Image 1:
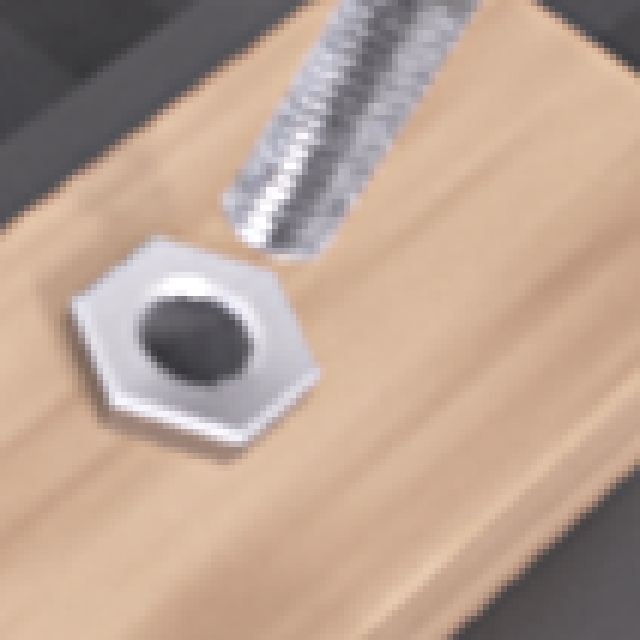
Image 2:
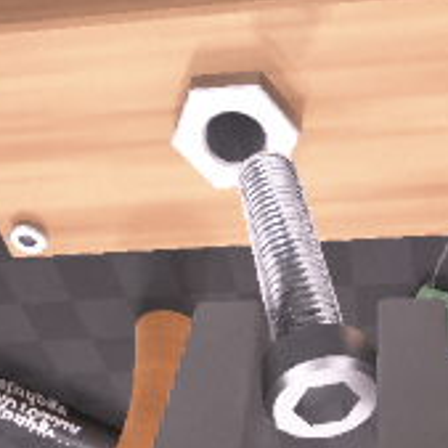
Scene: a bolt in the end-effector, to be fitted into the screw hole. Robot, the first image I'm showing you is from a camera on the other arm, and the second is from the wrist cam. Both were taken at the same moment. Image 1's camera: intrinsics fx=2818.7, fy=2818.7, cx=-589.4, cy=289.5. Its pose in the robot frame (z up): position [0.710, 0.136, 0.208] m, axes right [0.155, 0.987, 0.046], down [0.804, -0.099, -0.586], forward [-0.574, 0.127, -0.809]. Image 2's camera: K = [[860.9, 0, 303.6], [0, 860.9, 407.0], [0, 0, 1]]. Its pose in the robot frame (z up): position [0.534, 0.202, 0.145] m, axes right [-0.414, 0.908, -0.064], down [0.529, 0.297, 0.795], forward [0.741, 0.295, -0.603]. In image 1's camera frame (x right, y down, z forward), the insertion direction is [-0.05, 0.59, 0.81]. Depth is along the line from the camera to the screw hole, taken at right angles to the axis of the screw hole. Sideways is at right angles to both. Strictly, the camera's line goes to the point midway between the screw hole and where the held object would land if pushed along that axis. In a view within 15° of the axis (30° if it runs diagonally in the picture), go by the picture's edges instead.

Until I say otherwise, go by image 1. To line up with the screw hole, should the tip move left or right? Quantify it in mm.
1.6 mm left

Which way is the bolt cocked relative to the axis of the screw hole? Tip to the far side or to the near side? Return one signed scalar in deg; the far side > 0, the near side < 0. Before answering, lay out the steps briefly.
Tip at (274, 225)
10 mm back along its center line: (338, 120)
If it were straight, that would be at (318, 135)
The difference has a component of 25.4 px to the far side
At about 10.86 px/mm, that's 25.4 / 10.86 = 2.3 mm
Its tail end leans asin(2.3 / 10) = 13° that way, so its tip points to the near side
Answer: -13

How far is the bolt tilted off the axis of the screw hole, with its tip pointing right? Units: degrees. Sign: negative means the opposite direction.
-4

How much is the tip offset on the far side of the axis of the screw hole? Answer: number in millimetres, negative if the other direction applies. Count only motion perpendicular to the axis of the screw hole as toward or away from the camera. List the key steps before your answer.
Image 1: tip at (274, 225), screw hole at (197, 333)
Image 2: tip at (267, 174), screw hole at (234, 140)
Let g be the gap along the axis, d the offset away from image 1's camera, and s the offset to the right in image 1
s ≈ 1.6 mm
In image 1 it looks 9.1 mm out along the axis: 0.63 g + 0.78 d = 9.1
In image 2 it looks 3.3 mm out along the axis: 0.59 g - 0.52 d + 0.62 s = 3.3
Solving: g = 8.3 mm, d = 5.0 mm
Answer: 5.0
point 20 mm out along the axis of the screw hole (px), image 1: (279, 159)
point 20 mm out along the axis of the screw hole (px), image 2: (216, 240)
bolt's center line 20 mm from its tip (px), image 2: (293, 277)
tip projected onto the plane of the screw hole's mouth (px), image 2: (272, 136)
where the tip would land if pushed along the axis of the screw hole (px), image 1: (241, 293)

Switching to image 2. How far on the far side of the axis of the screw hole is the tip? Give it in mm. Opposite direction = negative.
-1.9

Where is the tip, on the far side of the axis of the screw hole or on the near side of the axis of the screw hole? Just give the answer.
near side

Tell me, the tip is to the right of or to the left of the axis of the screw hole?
right

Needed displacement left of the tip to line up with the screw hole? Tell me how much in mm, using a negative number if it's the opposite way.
4.9
